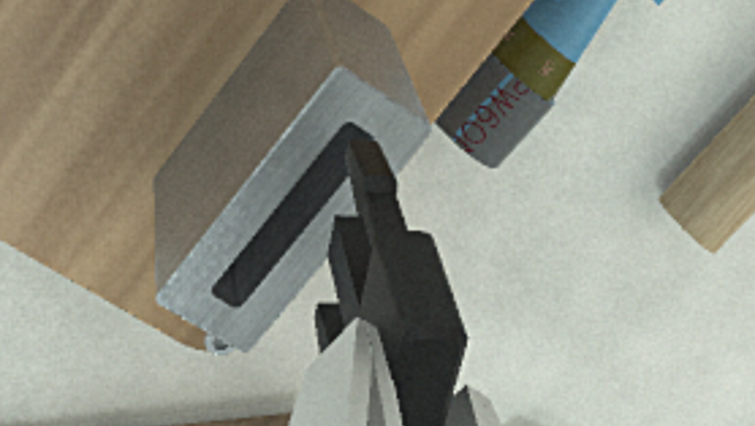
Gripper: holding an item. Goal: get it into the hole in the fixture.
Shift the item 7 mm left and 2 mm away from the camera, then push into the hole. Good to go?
Not yet. Tilt the item's back end 5° toward the camera, pivoting on its leading end. Roll it 29° clockwise, as seen from its back end. Then make that move, and guide it straight in.
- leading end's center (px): [345, 234]
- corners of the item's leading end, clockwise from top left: [348, 138], [380, 141], [342, 322], [313, 320]
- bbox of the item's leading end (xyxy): [313, 138, 380, 322]
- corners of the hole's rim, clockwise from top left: [347, 118], [378, 139], [238, 310], [207, 292]
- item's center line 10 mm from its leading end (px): [356, 274]
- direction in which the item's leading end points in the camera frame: [-0.03, -0.60, 0.80]
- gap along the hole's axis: 13 mm
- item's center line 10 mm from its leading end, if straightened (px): [354, 269]
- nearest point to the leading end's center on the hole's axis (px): [299, 259]
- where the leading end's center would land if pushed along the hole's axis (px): [335, 193]
